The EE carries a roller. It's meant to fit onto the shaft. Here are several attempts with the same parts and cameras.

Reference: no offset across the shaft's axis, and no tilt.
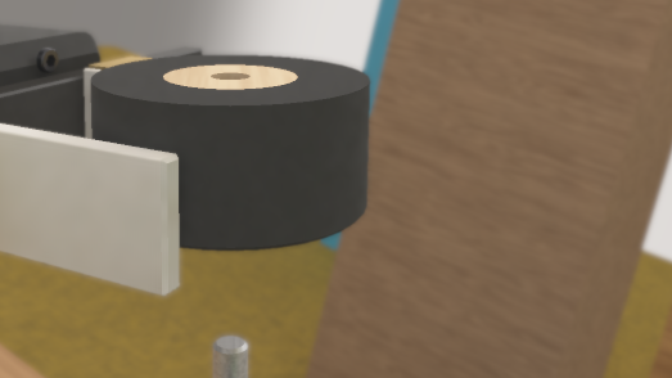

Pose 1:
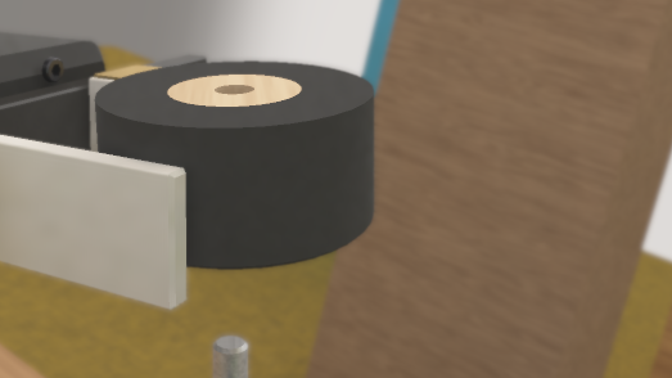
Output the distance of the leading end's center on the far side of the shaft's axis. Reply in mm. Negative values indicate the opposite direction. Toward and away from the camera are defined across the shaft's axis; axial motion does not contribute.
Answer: +0.5
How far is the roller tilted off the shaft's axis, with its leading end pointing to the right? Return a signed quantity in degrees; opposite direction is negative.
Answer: +2
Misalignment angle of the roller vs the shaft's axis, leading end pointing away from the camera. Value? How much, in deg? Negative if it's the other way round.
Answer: +2
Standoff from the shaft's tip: 21.0 mm

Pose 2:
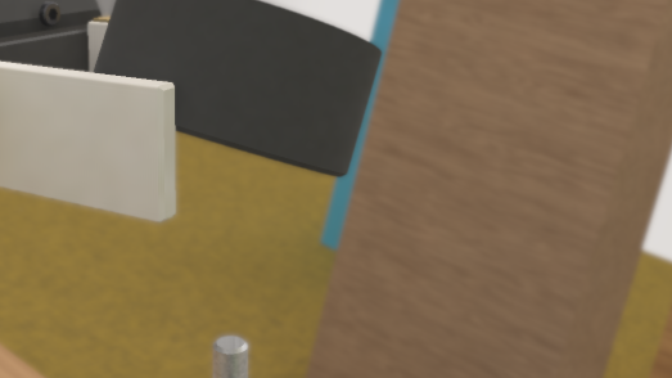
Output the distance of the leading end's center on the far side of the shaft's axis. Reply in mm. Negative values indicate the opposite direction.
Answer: +1.7
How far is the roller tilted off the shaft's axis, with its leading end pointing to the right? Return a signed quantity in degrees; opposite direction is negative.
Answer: -17
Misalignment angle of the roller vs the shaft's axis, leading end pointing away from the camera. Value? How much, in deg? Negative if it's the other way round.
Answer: -13
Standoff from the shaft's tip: 32.7 mm

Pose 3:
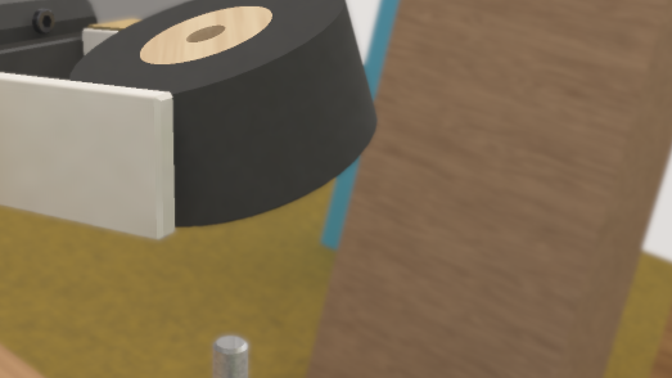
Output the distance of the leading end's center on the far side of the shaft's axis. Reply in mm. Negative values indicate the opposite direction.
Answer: 0.0
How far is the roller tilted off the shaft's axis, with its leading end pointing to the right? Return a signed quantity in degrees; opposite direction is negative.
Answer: +17
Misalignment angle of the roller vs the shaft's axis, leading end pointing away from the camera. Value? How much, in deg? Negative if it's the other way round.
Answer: +11
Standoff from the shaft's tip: 31.1 mm

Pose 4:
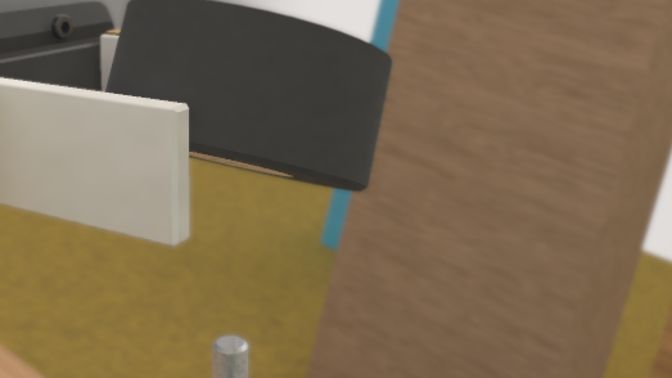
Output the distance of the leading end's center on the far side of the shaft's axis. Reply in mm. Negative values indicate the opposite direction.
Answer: -1.3
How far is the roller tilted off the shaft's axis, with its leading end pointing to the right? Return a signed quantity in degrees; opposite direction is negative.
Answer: -13
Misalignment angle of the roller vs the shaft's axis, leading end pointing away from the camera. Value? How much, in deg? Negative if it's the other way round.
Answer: -18
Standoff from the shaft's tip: 29.8 mm

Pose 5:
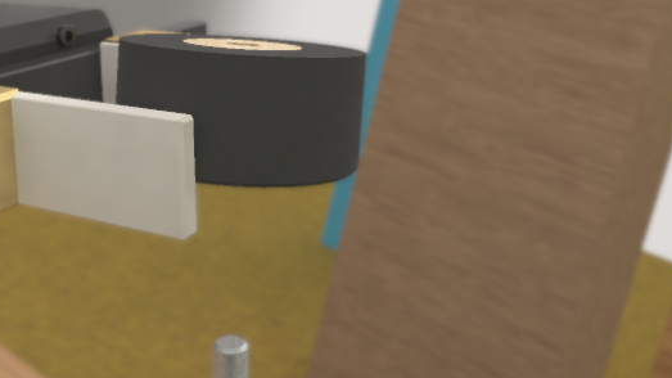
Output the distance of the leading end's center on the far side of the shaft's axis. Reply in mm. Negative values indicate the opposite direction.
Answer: +16.2
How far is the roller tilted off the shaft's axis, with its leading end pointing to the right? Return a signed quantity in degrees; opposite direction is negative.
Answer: -4
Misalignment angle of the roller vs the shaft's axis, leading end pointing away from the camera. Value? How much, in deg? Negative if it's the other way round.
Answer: -4
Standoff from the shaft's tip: 25.3 mm

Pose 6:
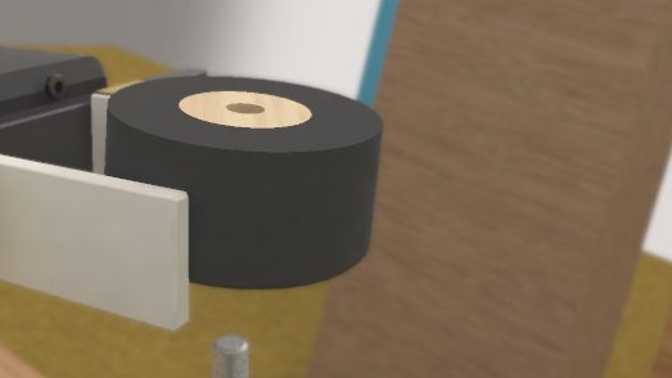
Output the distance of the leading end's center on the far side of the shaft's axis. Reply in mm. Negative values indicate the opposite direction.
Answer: +1.6
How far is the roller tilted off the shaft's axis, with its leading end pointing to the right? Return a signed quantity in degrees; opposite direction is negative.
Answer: -4
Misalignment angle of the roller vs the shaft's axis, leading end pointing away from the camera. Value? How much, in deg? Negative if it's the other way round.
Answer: +3
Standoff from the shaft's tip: 17.9 mm

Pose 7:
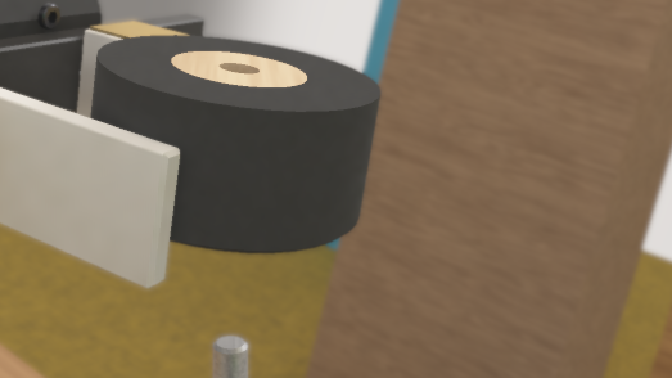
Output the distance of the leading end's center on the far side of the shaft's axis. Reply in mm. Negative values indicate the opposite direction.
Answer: -1.9
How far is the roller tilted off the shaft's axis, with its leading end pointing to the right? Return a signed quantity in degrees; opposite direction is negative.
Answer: -7
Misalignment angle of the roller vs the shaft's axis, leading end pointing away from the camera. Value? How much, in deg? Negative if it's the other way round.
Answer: +4
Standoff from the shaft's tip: 24.9 mm
